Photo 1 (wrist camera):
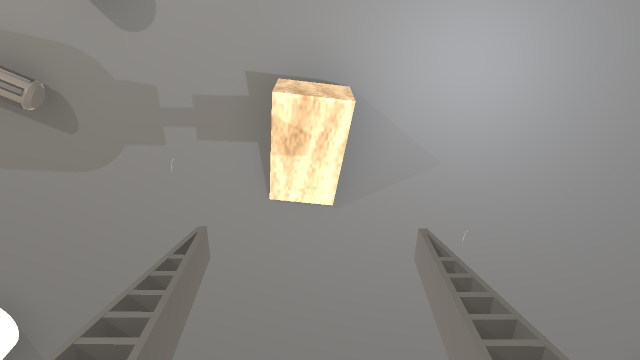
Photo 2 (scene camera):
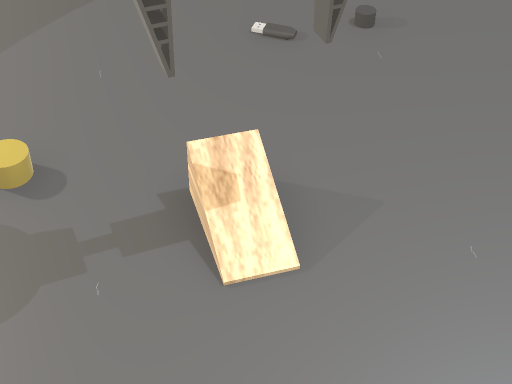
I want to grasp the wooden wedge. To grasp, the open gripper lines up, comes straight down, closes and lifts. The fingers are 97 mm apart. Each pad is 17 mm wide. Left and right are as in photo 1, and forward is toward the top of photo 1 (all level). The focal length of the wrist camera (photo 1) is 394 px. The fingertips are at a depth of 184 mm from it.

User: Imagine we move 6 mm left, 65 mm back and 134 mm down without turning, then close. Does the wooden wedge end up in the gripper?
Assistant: No.

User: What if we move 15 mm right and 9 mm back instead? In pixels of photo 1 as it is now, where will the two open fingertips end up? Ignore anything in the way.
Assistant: [243, 257] and [446, 259]

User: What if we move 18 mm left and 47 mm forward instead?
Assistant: [150, 146] and [383, 149]
